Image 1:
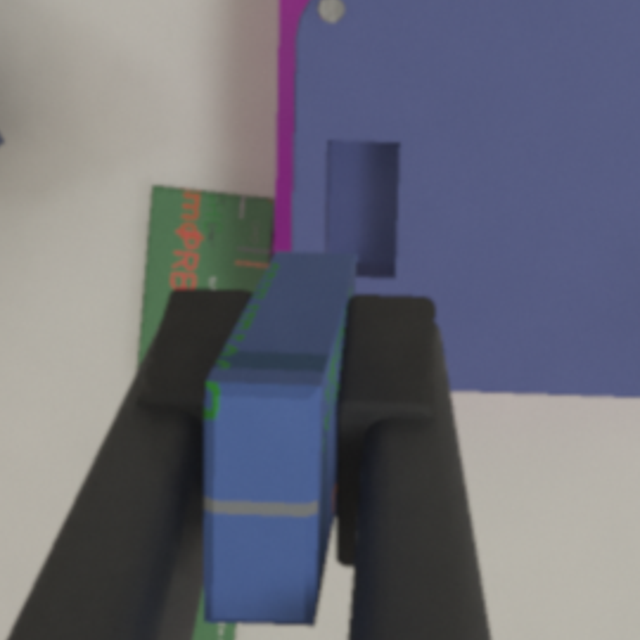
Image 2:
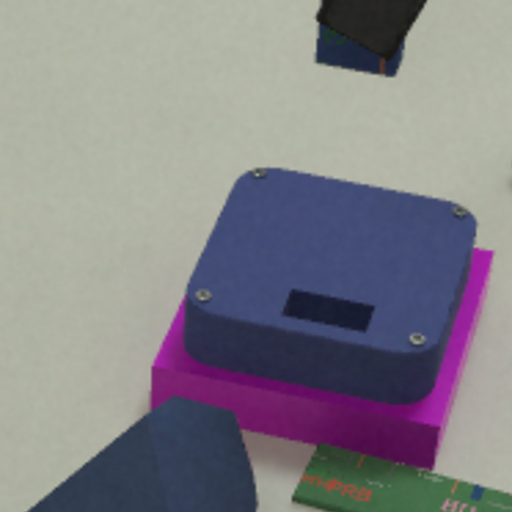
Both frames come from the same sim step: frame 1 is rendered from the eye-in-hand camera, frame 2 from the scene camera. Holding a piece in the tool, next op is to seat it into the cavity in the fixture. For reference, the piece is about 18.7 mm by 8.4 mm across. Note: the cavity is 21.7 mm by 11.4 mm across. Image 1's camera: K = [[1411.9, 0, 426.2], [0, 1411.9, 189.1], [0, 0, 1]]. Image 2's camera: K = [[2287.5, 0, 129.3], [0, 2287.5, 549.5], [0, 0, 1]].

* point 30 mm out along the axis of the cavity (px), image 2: [339, 211]
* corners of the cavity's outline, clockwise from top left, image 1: [326, 139], [400, 142], [395, 278], [323, 276]
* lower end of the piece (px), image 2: [358, 63]
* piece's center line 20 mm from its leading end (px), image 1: [296, 395]
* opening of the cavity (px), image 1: [361, 209]
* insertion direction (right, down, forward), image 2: [-0.03, 0.72, 0.69]
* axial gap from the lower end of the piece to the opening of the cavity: 72.0 mm
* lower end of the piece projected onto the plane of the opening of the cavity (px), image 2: [330, 314]
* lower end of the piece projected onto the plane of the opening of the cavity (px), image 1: [353, 214]
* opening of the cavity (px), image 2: [328, 310]
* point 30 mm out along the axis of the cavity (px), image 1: [350, 249]
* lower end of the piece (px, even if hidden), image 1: [315, 337]

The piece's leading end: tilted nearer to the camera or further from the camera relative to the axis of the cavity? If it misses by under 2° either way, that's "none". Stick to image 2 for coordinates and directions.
none
